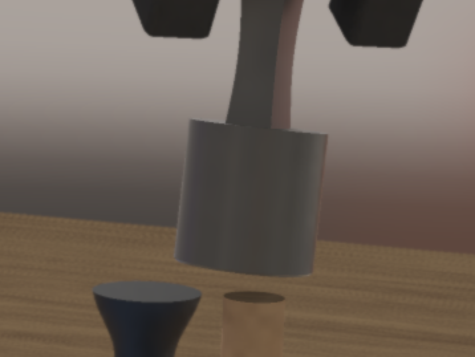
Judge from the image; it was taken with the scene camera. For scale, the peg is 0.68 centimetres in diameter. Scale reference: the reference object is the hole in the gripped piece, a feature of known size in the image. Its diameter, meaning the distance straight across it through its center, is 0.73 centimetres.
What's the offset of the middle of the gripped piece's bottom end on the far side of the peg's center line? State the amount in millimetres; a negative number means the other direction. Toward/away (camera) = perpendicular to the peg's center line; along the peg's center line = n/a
4.0
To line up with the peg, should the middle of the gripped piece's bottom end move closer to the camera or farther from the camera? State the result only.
Closer
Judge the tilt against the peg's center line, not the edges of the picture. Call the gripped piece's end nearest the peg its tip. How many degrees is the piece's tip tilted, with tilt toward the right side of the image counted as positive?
-4°
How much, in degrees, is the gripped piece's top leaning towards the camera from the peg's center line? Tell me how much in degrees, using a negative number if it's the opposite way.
-4
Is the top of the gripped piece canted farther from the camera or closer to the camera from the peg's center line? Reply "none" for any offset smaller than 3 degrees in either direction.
Farther
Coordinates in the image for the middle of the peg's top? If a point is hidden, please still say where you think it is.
(254,297)
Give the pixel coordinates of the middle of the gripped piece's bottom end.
(243,266)
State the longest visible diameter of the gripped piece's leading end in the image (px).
140
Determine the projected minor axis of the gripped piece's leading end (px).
15
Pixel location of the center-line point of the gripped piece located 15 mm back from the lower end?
(257,132)
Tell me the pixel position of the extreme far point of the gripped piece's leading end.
(243,259)
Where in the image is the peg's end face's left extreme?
(223,295)
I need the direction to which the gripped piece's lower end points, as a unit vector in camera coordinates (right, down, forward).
[-0.11, 0.99, 0.00]
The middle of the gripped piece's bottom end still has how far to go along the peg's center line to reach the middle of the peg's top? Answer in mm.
2.6 mm
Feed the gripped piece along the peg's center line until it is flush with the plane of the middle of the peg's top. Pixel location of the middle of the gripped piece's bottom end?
(242,289)
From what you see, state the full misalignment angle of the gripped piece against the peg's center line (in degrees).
5
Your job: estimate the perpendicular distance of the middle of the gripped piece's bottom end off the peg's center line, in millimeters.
4.3
